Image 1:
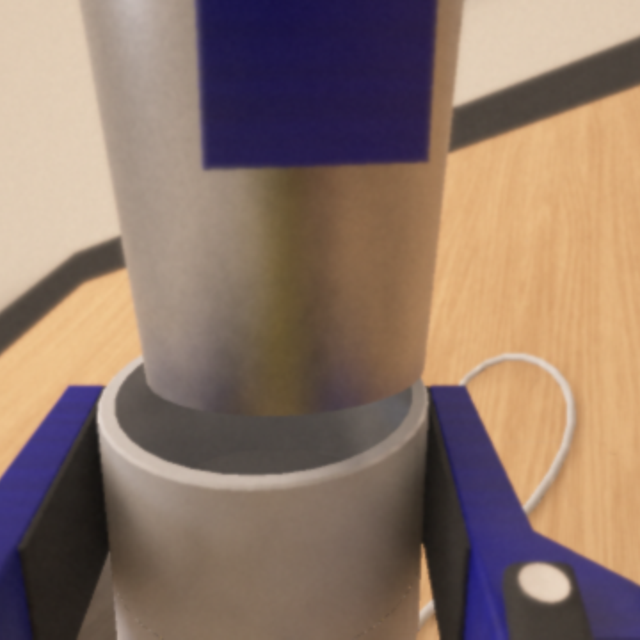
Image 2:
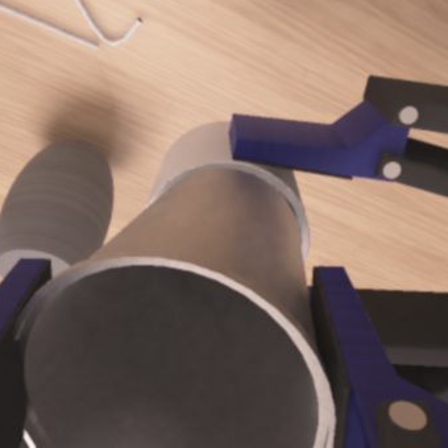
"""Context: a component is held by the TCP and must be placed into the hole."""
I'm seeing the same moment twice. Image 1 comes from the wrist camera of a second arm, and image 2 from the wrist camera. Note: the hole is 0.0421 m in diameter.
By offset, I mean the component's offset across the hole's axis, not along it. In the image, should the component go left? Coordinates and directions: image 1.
Yes
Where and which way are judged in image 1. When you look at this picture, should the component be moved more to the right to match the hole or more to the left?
left
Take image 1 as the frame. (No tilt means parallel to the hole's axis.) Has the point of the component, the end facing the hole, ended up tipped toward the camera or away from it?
Toward the camera
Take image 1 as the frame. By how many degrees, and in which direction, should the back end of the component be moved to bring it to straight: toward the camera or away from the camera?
9°, toward the camera
